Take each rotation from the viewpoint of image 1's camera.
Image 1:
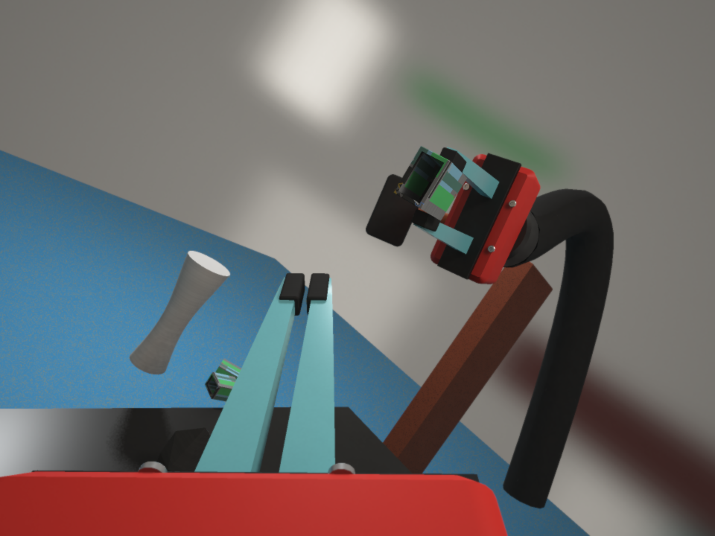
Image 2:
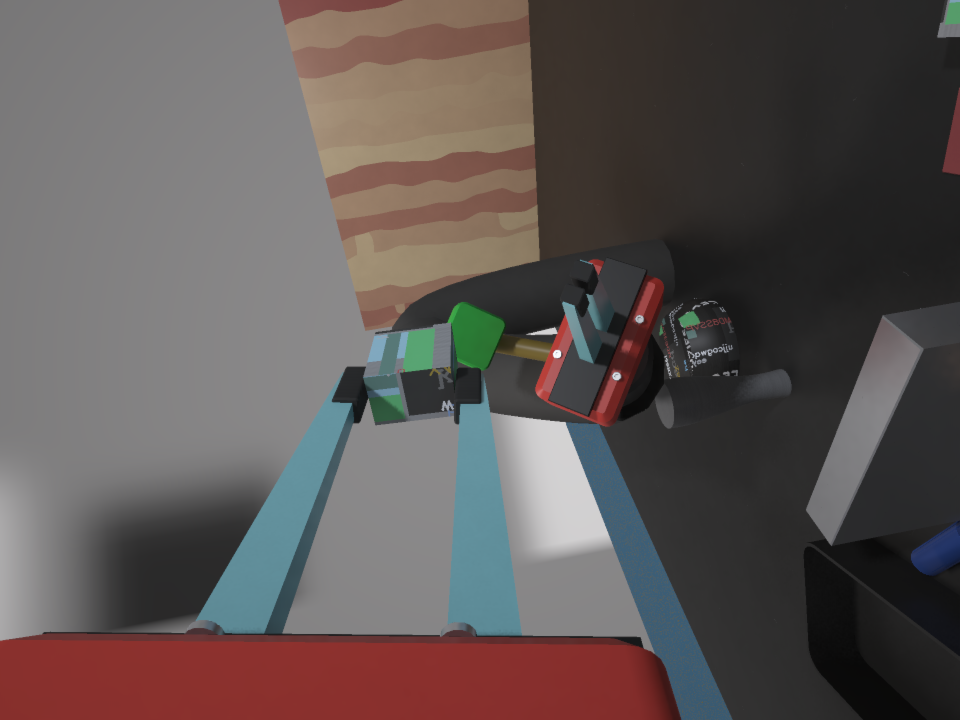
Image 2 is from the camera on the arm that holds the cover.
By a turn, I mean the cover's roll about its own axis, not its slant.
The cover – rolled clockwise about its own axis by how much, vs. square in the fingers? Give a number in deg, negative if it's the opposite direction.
8

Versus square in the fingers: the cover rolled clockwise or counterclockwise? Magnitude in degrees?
8° clockwise
